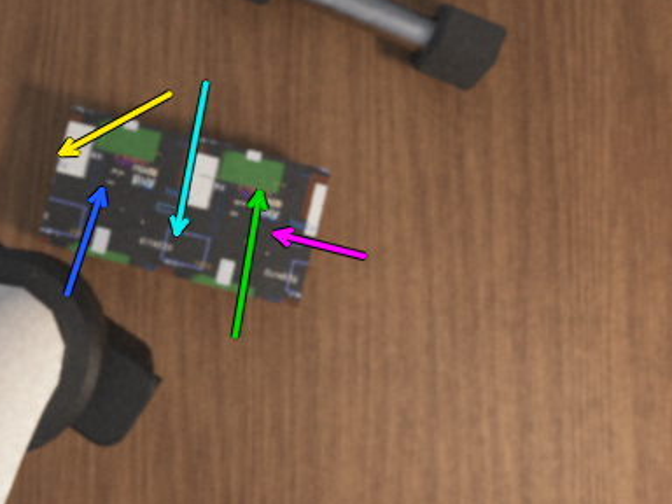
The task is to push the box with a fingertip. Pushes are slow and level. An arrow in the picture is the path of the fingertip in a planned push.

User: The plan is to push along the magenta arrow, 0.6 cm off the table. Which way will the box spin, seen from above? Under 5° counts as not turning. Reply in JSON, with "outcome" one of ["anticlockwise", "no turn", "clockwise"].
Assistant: {"outcome": "no turn"}
